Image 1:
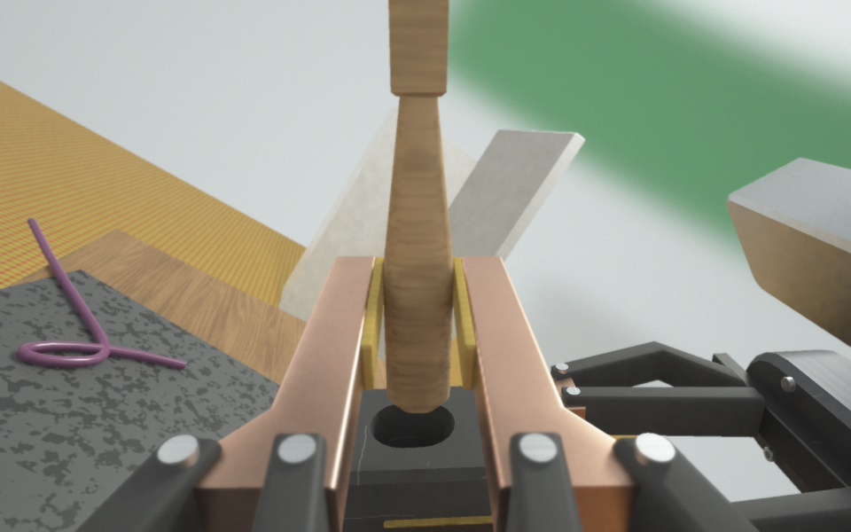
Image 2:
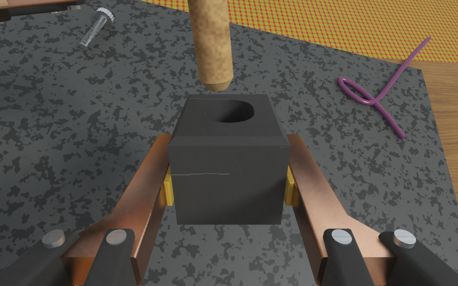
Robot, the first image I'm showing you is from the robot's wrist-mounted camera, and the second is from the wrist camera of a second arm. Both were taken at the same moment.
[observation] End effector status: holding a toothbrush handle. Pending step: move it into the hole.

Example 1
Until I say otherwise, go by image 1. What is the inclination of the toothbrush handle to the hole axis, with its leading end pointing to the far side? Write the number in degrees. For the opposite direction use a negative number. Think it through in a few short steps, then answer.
If it were straight, the toothbrush handle would be seen about 53° from end-on
It's seen about 48° from end-on
Its tail end leans 53 - 48 = 5° to the near side, so its leading end points to the far side
Answer: 5
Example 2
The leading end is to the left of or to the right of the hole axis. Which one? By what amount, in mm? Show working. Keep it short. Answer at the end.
Leading end at (418, 403), hole at (412, 423)
Gap along the axis ≈ 10.2 mm
Pushed straight in, it lands at (419, 433)
Its miss has a component of 6.6 px right
Scale that way ≈ 3.52 px/mm
Offset = 6.6 / 3.52 = 1.9 mm
Answer: 1.9 mm right
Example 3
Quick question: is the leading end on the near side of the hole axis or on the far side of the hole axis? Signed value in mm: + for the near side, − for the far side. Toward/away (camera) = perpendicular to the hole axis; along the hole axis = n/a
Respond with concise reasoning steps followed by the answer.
Image 1: leading end at (418, 403), hole at (412, 423)
Image 2: leading end at (217, 86), hole at (229, 110)
Let g be the gap along the axis, d the offset away from image 1's camera, and s the offset to the right in image 1
s ≈ 1.9 mm
In image 1 it looks 5.1 mm out along the axis: 0.77 g + 0.63 d - 0.01 s = 5.1
In image 2 it looks -4.2 mm across the axis (right is positive): 1.0 d + 0.04 s = -4.2
Solving: g = 10.1 mm, d = -4.3 mm
Answer: 4.3
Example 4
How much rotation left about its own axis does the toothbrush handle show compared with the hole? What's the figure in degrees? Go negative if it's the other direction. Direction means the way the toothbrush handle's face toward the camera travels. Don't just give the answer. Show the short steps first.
Across its leading end, its midline runs from (399, 403) to (436, 403)
Matched to the hole, that would run from (399, 403) to (436, 403)
So it's rolled about 0°
Answer: 0
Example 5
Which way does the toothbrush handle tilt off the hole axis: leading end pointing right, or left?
Left
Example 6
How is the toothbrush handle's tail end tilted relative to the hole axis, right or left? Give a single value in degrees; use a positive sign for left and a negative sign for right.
-2
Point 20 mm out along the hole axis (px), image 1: (409, 364)
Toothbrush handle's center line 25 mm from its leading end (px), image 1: (418, 326)
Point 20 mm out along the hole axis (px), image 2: (229, 58)
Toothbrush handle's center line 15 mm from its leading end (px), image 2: (212, 44)
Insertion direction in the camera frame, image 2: [0.00, 0.88, 0.48]
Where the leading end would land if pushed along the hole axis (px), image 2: (218, 112)
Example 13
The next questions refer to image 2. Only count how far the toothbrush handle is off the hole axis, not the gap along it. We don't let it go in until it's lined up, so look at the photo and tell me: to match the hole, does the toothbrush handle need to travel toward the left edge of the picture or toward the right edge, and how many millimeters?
Toward the right edge, 4.3 mm
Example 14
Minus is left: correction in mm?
4.3 mm
